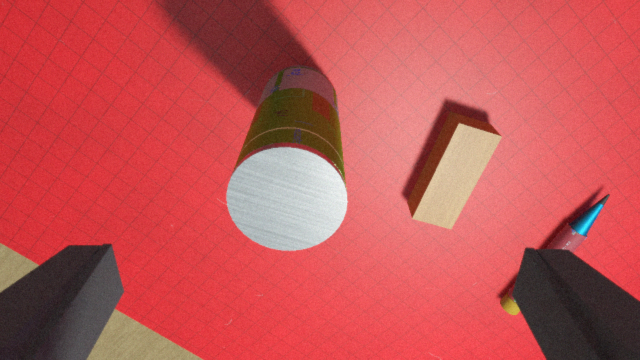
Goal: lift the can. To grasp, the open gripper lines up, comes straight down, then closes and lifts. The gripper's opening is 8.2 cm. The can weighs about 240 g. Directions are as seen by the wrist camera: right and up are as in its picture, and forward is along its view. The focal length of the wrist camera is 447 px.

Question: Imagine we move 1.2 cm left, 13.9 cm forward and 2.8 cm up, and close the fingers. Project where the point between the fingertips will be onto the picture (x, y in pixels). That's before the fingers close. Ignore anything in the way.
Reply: (296, 161)

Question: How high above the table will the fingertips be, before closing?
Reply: 9.5 cm

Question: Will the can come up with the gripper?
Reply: Yes

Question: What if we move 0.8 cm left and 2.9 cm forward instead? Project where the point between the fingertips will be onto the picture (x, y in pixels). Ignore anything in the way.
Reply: (287, 247)

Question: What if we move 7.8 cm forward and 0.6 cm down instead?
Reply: (319, 245)

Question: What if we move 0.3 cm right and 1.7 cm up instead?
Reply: (332, 185)

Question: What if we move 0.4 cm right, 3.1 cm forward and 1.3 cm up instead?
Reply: (334, 198)

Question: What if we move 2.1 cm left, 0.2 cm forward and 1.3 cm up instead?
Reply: (220, 208)

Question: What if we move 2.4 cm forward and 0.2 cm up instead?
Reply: (318, 243)
